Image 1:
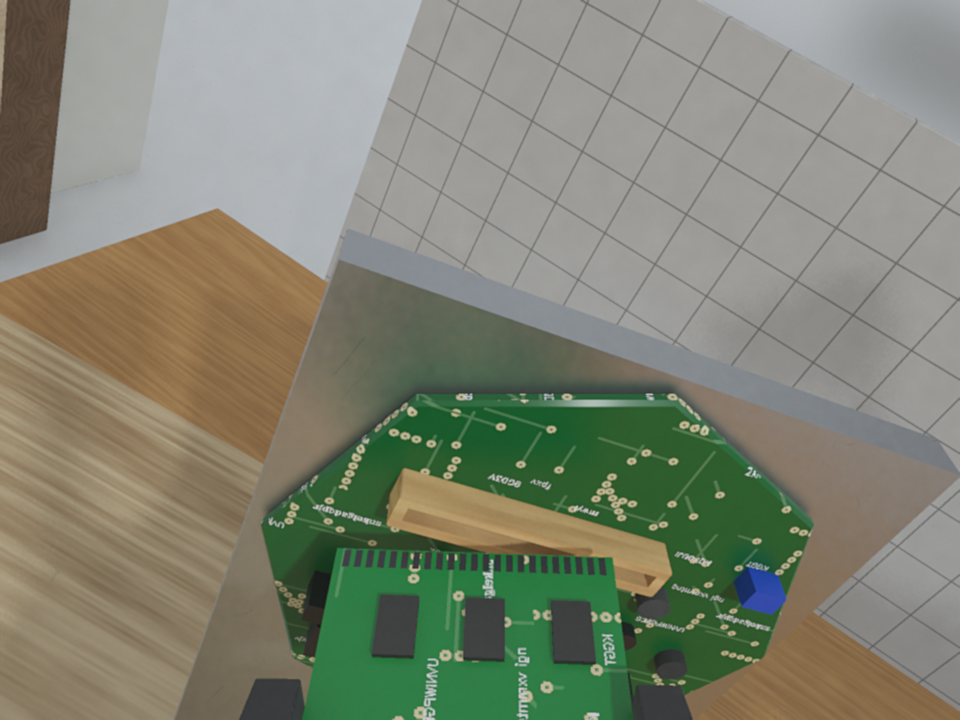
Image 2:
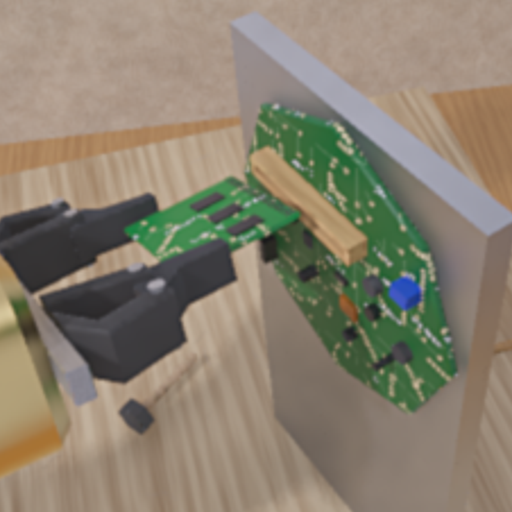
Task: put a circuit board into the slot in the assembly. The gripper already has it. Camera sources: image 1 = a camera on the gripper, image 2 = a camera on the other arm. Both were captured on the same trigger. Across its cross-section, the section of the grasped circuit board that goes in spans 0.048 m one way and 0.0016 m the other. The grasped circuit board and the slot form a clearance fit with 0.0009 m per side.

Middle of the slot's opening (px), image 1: [533, 549]
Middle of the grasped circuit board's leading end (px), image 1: [474, 554]
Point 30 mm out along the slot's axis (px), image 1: [544, 704]
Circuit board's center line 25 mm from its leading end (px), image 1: [469, 689]
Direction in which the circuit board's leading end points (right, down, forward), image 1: [0.03, -0.62, 0.78]
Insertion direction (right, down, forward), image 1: [0.00, -0.60, 0.80]
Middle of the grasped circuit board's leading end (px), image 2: [264, 194]
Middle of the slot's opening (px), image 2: [297, 207]
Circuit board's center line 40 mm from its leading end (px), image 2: [156, 250]
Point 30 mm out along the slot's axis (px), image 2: [216, 249]
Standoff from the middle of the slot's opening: 5 mm
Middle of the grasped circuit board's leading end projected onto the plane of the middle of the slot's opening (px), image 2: [276, 188]
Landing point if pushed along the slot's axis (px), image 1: [474, 533]
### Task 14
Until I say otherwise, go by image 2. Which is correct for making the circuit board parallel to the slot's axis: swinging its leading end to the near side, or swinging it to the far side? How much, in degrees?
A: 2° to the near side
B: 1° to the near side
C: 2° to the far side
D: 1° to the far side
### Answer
C
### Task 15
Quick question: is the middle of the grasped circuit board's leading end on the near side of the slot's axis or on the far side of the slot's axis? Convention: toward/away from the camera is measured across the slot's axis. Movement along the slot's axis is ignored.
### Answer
Far side
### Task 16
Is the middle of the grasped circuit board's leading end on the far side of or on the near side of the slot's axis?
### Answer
Far side
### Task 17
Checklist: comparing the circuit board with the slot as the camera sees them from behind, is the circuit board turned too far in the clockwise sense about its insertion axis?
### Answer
No
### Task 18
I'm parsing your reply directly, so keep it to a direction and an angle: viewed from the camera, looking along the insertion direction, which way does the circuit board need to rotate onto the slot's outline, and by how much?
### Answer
clockwise 22°
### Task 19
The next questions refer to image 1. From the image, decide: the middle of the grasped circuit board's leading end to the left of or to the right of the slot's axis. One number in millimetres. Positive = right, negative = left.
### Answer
-11
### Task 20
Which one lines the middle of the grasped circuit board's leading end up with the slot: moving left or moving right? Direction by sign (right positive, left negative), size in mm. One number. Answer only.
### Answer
+11
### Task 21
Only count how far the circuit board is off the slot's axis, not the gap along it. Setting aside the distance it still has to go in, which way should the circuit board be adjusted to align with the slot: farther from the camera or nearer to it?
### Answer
Farther
